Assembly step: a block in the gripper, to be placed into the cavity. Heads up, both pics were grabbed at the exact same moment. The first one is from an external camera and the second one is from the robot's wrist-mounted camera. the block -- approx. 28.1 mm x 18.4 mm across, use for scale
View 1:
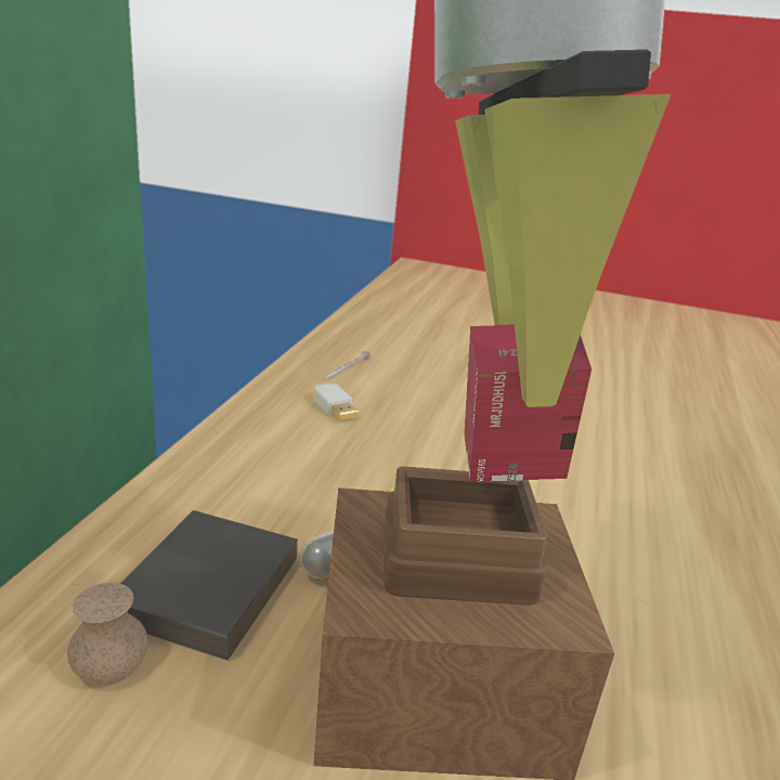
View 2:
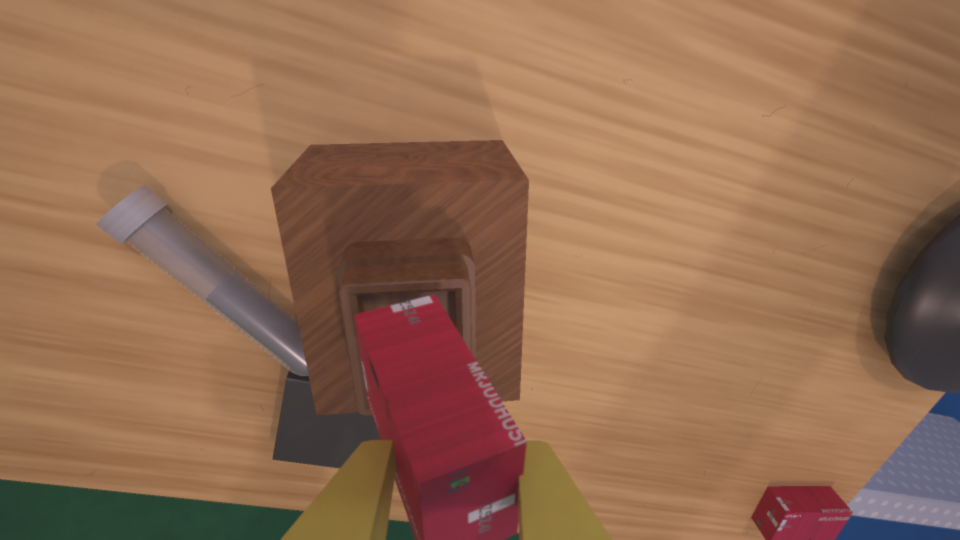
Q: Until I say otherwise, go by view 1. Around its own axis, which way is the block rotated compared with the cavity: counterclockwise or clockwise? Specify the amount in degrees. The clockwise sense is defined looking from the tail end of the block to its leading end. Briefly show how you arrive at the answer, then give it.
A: Across its leading end, its midline runs from [466, 457] to [560, 454]
Matched to the cavity, that would run from [466, 457] to [560, 455]
So it's rolled about 1° counterclockwise
Answer: 1° counterclockwise
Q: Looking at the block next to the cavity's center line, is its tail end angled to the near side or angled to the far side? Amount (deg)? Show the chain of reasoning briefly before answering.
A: If it were straight, the block would be seen about 61° from end-on
It's seen about 41° from end-on
Its tail end leans 61 - 41 = 20° to the near side, so its leading end points to the far side
Answer: 20° to the near side
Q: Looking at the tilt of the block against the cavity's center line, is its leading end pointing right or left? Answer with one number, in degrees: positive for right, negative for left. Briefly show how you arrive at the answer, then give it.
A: Leading end at [513, 456]
20 mm back along its center line: [520, 409]
If it were straight, that would be at [525, 396]
The difference has a component of 3.5 px left
At about 3.59 px/mm, that's 3.5 / 3.59 = 1.0 mm
Its tail end leans asin(1.0 / 20) = 3° that way, so its leading end points right
Answer: 3
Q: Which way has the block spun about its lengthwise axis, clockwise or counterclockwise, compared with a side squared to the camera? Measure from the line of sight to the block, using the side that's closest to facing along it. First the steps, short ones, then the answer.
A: Across its leading end, its midline runs from [466, 457] to [560, 454]
Square to the camera, that would run from [467, 449] to [561, 463]
So it's rolled about 14° counterclockwise
Answer: counterclockwise
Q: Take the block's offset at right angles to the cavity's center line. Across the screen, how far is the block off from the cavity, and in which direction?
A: 11.1 mm to the right
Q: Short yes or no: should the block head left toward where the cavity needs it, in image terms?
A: Yes
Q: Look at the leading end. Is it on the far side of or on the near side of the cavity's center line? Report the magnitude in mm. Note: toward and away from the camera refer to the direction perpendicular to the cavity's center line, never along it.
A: 4.1 mm to the far side
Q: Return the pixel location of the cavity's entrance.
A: [467, 499]
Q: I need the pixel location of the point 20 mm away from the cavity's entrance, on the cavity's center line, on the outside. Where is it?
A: [477, 443]
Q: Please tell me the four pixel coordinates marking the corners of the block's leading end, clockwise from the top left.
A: [464, 435], [555, 431], [566, 478], [469, 482]
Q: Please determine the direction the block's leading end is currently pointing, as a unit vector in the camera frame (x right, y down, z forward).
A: [0.04, 0.72, 0.70]
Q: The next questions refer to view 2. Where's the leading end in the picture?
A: [400, 351]
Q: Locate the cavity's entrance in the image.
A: [410, 352]
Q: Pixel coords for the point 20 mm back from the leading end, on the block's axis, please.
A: [428, 412]
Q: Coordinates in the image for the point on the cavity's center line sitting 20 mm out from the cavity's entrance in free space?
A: [409, 401]
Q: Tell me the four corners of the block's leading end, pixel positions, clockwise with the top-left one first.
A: [353, 314], [434, 294], [438, 381], [368, 403]
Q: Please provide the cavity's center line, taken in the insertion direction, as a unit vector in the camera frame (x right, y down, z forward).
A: [-0.10, -0.45, 0.88]
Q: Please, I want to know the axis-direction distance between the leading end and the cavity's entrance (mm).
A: 15.8
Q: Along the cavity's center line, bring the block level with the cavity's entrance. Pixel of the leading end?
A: [402, 315]
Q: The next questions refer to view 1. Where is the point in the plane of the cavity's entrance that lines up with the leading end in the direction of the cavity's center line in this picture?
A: [505, 499]
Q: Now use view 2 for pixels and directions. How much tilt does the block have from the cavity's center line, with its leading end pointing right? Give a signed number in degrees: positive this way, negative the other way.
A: -19
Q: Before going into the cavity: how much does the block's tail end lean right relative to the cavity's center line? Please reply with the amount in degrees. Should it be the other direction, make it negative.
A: 19
